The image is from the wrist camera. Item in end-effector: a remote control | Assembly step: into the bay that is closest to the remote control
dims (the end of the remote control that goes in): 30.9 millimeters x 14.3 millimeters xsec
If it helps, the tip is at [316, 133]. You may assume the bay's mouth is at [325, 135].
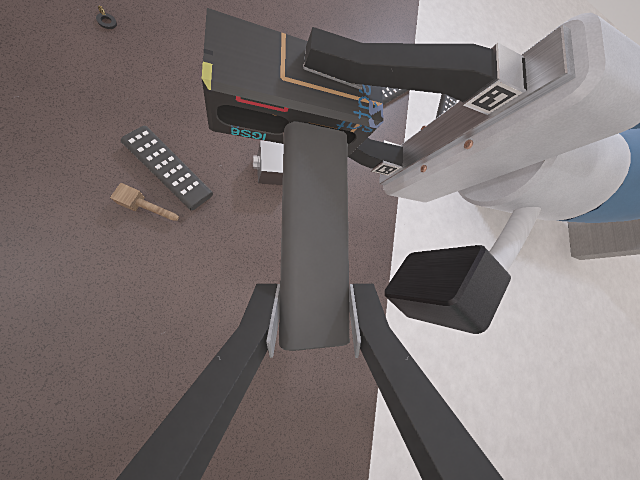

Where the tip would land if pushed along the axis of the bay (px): [316, 130]

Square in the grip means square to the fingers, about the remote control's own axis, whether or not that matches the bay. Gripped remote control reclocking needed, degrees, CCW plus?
+20°

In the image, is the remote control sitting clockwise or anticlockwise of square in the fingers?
clockwise
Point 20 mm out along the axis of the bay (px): [325, 173]

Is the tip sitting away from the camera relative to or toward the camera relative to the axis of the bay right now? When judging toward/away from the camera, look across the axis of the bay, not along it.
Toward

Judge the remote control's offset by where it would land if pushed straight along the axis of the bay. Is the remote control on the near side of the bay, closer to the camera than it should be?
Yes

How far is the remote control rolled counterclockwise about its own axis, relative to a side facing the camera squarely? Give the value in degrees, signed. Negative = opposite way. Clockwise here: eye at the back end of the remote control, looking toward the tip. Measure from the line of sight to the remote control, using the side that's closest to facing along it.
-19

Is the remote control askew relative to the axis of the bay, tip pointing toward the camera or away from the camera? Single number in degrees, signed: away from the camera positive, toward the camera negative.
0

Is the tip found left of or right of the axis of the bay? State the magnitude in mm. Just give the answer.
Left, 5 mm

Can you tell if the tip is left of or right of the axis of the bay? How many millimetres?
Left, 5 mm
